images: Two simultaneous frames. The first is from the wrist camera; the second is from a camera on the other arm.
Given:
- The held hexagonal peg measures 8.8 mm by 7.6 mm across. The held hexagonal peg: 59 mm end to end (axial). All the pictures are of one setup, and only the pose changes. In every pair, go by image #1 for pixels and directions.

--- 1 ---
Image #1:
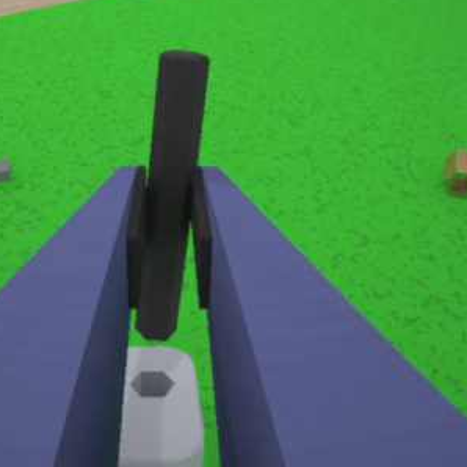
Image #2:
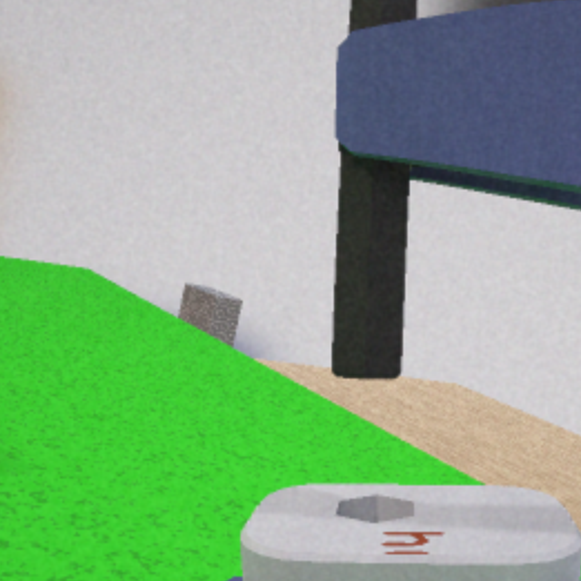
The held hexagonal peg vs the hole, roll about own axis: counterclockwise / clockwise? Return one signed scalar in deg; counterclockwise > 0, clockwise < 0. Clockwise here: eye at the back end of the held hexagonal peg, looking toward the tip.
-0.7
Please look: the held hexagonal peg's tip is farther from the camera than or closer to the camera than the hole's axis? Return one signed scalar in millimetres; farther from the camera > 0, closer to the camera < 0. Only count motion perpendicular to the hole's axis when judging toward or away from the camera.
1
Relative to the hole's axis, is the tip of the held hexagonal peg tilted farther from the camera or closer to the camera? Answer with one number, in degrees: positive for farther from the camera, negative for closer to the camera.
1.6
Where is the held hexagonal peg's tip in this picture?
(155, 331)
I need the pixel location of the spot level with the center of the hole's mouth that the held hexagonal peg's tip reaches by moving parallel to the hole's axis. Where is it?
(156, 381)

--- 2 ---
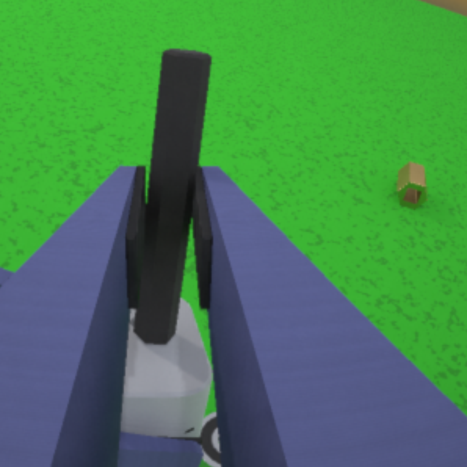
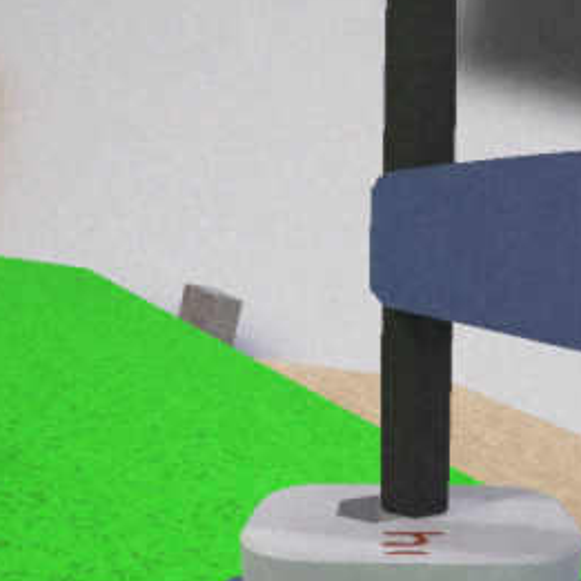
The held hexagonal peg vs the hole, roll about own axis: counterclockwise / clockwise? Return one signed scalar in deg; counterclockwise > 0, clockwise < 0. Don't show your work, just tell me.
-2.6
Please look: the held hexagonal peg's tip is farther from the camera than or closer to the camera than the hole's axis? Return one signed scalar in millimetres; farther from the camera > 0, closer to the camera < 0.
-5
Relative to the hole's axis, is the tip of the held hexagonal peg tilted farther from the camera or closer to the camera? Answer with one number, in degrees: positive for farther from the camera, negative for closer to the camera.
0.1
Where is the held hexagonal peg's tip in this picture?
(154, 335)
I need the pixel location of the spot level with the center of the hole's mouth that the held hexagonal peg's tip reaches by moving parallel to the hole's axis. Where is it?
(154, 335)

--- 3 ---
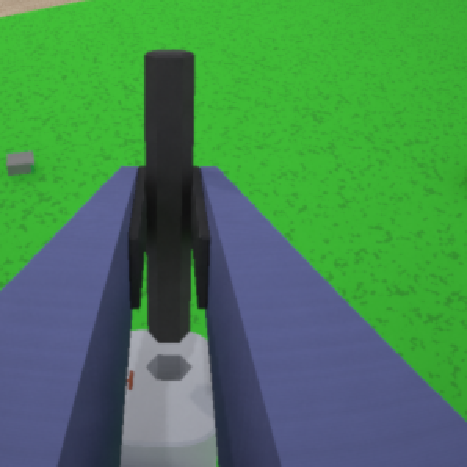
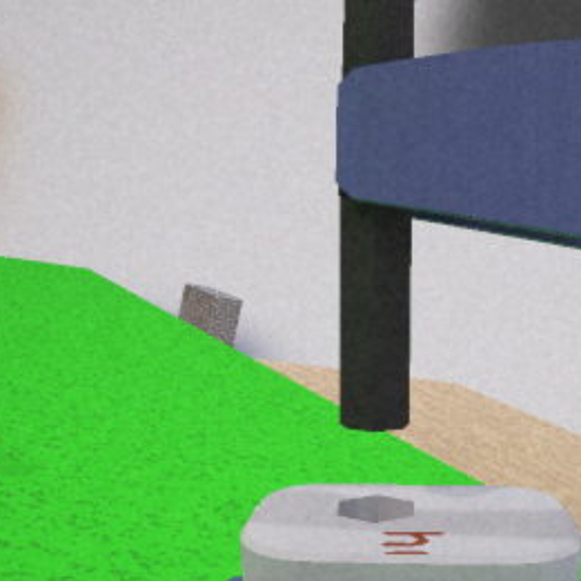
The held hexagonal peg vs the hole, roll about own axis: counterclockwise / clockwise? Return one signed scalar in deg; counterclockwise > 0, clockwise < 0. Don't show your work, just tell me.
0.0
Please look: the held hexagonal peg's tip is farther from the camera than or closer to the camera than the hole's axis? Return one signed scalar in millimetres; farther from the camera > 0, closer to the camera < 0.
0
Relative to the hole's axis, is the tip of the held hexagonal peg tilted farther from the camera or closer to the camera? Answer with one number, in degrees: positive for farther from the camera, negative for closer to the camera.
0.0
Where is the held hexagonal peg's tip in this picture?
(168, 333)
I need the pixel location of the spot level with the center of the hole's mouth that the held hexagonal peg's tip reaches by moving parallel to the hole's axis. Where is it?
(168, 367)

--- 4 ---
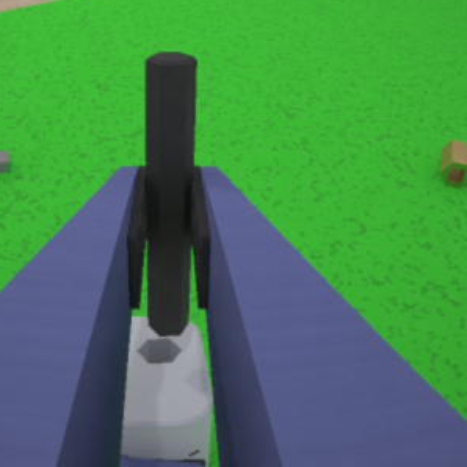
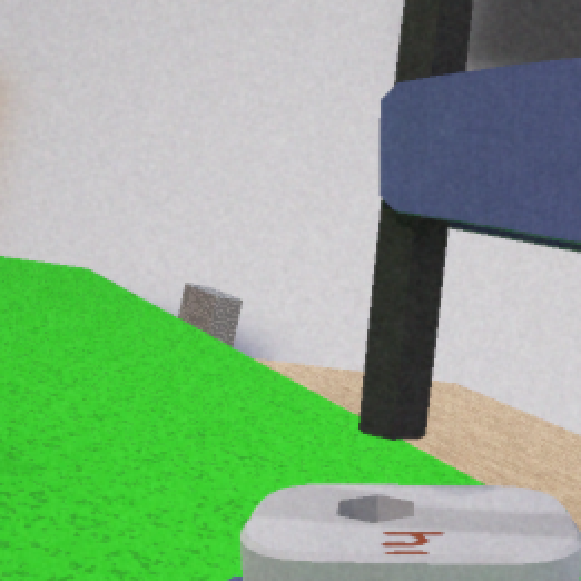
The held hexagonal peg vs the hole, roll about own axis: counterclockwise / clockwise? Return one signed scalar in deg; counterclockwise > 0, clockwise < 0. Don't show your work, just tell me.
2.3
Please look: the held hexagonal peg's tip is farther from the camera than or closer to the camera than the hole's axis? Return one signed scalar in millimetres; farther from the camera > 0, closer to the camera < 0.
-2
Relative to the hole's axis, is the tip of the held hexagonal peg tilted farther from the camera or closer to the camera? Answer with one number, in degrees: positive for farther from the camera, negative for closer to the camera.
5.4
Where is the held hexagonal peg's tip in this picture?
(168, 326)
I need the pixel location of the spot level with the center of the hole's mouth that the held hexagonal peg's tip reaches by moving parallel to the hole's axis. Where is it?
(168, 355)

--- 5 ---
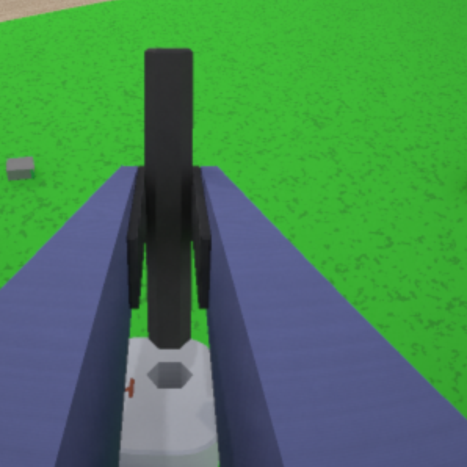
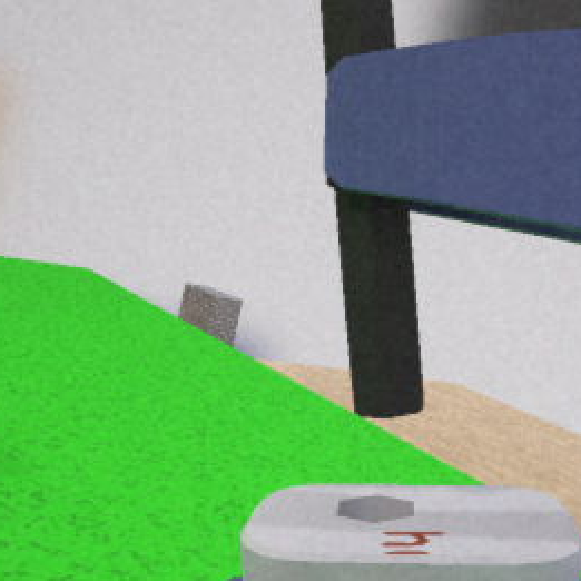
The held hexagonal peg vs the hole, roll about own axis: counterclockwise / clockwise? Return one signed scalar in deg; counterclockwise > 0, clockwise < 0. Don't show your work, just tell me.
-1.4
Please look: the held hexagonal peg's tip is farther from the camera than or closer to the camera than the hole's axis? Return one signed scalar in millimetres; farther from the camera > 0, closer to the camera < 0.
-2
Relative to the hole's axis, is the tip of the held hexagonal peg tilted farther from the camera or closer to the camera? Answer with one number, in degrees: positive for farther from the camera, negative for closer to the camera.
-5.2
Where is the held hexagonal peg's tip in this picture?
(169, 341)
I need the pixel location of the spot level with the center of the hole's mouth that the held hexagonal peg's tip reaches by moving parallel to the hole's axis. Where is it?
(169, 380)
